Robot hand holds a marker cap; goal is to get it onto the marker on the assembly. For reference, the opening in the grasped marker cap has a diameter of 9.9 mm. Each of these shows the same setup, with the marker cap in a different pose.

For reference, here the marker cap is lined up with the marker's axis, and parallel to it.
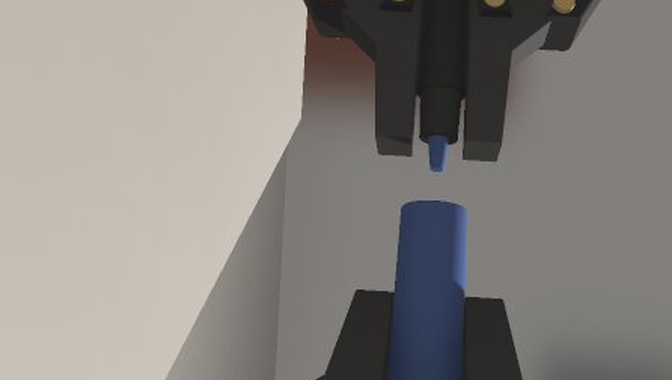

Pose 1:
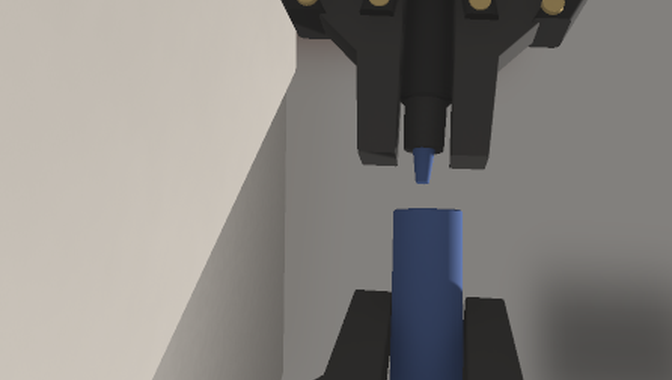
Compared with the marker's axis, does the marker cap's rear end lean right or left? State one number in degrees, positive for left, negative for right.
-1.8
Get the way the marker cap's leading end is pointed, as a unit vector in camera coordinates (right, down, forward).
[0.01, -0.96, 0.29]

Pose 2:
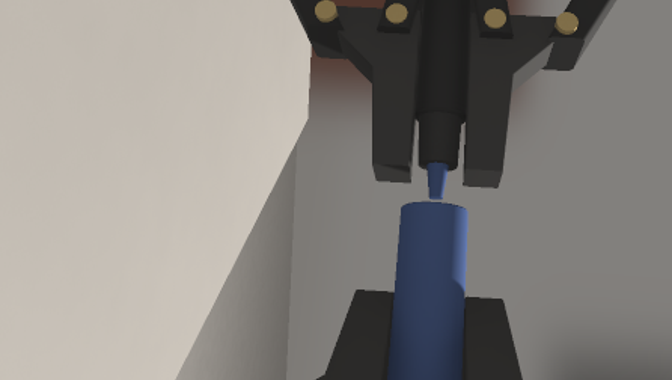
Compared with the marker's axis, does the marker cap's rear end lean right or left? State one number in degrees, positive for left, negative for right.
+0.1
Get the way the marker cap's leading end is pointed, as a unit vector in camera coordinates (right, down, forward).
[0.06, -0.90, 0.44]

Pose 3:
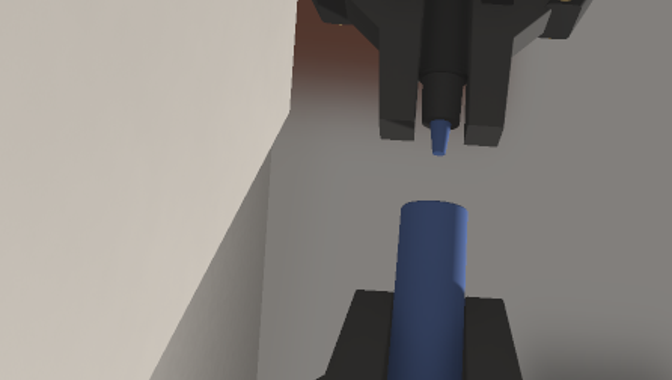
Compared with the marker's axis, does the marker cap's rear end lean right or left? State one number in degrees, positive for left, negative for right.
0.0
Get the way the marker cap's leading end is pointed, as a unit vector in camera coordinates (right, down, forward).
[0.06, -0.88, 0.48]

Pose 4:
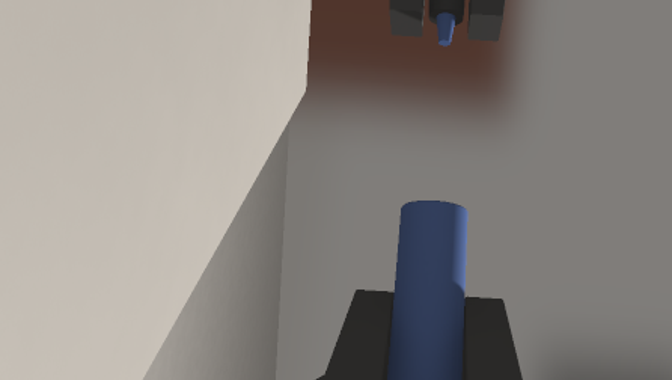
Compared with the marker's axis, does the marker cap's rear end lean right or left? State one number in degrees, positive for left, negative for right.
0.0
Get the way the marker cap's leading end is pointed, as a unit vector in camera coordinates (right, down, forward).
[0.06, -0.88, 0.48]

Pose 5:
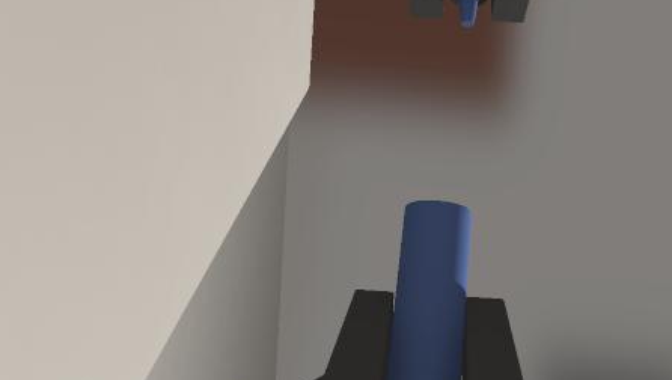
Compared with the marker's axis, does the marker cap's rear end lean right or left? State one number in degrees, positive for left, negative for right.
+1.8
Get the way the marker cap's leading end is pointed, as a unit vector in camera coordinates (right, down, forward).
[0.09, -0.87, 0.48]

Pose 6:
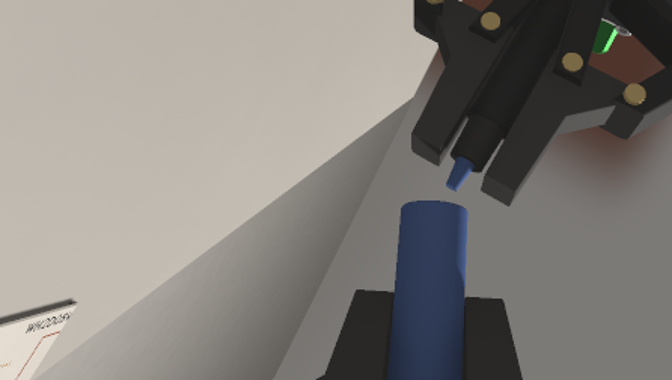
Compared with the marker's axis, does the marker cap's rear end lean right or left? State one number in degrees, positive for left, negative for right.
-26.8
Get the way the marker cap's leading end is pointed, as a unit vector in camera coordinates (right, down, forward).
[0.06, -0.88, 0.48]

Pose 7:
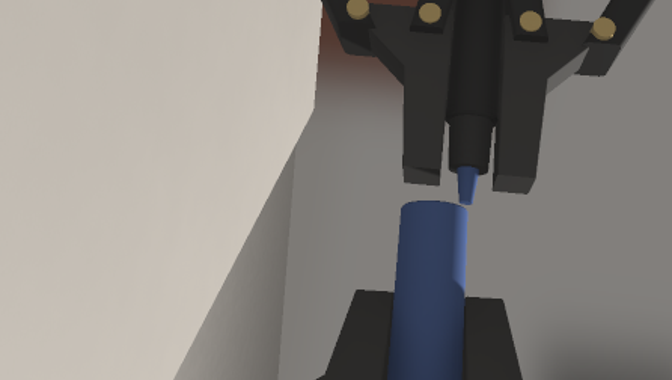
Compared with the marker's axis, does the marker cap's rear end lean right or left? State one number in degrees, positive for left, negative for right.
-1.8
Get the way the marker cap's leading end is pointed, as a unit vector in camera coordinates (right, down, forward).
[0.06, -0.88, 0.48]
